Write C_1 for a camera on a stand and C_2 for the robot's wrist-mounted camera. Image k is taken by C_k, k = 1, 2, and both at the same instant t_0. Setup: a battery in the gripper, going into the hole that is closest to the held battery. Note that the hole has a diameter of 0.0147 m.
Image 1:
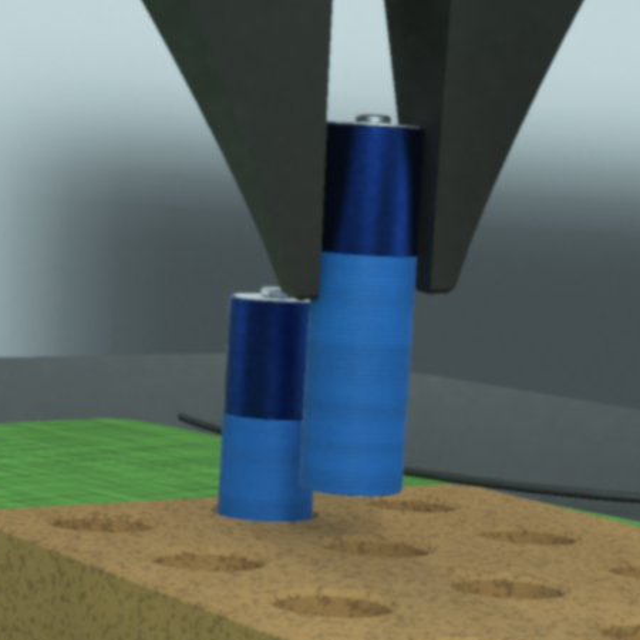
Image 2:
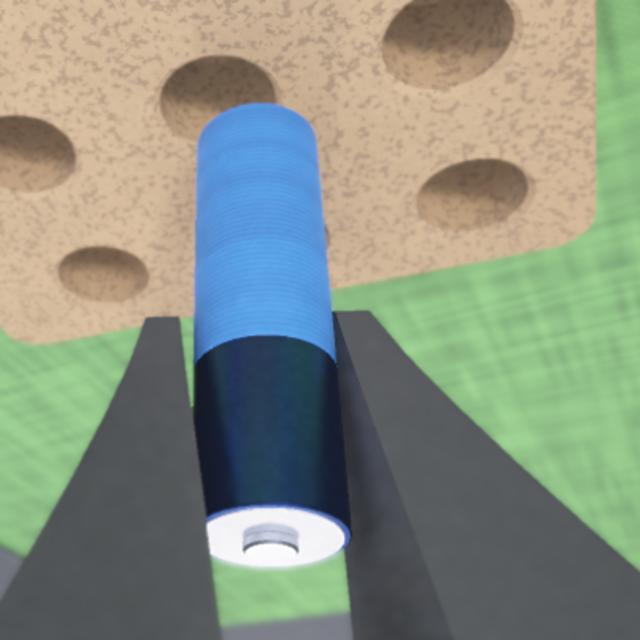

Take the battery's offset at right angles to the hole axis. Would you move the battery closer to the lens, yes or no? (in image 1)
No

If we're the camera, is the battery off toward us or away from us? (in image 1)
toward us
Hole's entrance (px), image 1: [377, 545]
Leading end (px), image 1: [350, 489]
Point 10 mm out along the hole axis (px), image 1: [381, 474]
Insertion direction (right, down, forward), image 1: [-0.06, 0.99, 0.09]
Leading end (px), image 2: [256, 147]
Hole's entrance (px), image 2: [217, 106]
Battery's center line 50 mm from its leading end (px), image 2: [270, 540]
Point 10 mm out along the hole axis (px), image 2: [217, 163]
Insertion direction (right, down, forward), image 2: [0.06, -0.82, 0.57]
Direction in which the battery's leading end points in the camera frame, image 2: [0.06, -0.82, 0.57]
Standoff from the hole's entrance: 8 mm
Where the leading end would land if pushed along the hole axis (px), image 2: [254, 102]
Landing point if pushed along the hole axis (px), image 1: [346, 546]

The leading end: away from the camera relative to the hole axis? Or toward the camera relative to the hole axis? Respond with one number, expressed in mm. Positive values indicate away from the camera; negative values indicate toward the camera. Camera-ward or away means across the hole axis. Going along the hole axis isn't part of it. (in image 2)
0

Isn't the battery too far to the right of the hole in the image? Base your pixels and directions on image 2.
Yes

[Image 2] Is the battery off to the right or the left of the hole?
It's off to the right.
